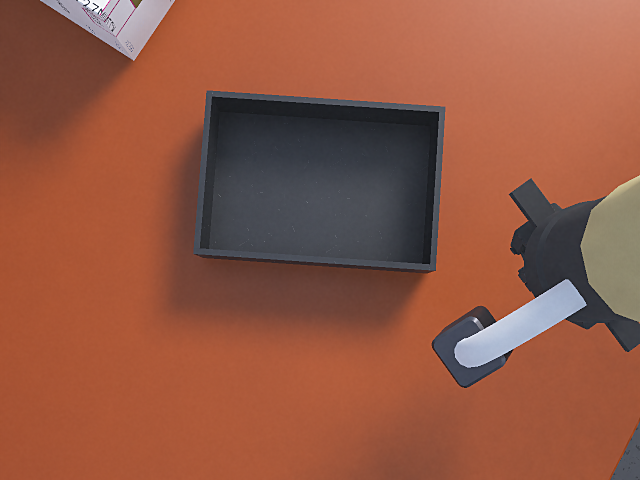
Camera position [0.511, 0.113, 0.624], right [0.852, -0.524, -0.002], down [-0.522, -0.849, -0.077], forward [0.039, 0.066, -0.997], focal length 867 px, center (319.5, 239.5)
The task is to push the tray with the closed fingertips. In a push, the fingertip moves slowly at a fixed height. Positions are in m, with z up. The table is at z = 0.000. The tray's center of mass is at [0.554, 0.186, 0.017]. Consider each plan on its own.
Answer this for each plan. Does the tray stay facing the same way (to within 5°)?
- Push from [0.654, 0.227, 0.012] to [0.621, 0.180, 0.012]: No
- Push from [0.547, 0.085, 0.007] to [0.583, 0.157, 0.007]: No
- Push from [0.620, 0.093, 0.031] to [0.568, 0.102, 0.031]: No
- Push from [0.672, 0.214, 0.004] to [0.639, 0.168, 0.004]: No
